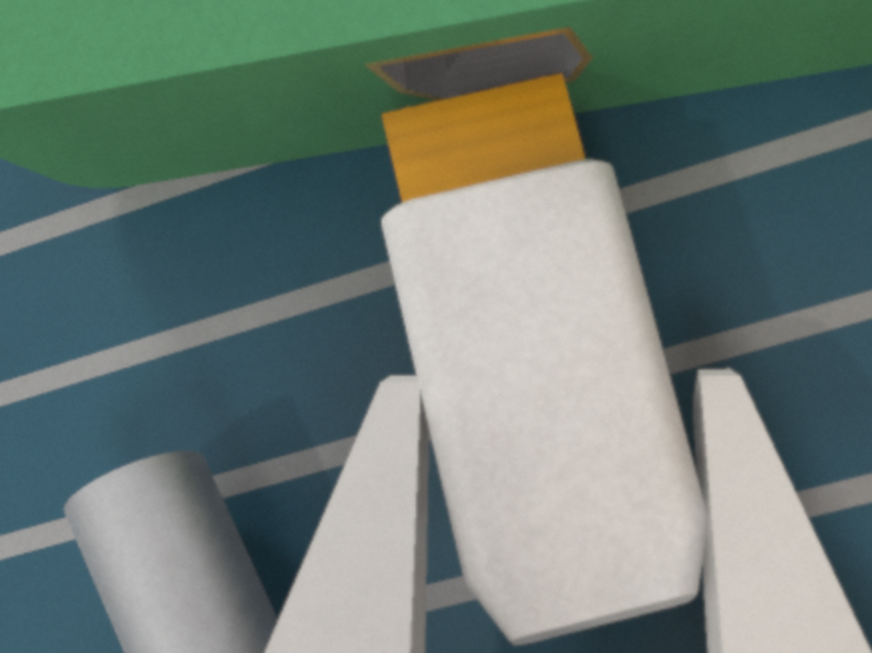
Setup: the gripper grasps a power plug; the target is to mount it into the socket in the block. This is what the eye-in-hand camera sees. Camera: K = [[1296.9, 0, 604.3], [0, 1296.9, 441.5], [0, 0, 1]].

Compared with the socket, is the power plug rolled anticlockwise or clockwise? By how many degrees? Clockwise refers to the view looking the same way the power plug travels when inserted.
15.8 degrees clockwise
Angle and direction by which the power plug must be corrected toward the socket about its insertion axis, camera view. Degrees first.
15.8° counterclockwise
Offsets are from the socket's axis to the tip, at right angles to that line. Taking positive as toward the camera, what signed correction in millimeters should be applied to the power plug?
+3.7 mm
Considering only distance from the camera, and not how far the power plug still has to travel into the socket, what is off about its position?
It is too far from the camera
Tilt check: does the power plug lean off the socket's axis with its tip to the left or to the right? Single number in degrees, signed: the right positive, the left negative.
-9.2
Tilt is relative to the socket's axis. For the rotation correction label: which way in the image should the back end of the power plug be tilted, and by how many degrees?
Left, 9.2°
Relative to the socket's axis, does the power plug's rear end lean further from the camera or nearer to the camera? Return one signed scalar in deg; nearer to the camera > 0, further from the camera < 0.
7.1
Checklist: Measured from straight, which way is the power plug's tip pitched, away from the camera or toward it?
The tip is pitched 7.1° away from the camera.
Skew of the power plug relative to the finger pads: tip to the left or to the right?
Left
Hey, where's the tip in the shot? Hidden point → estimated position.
(476, 116)
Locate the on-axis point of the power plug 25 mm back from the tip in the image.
(534, 347)
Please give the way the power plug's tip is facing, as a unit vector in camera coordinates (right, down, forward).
[-0.25, -0.95, 0.19]
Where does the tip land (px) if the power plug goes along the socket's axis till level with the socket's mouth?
(474, 84)
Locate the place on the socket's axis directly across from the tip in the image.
(491, 102)
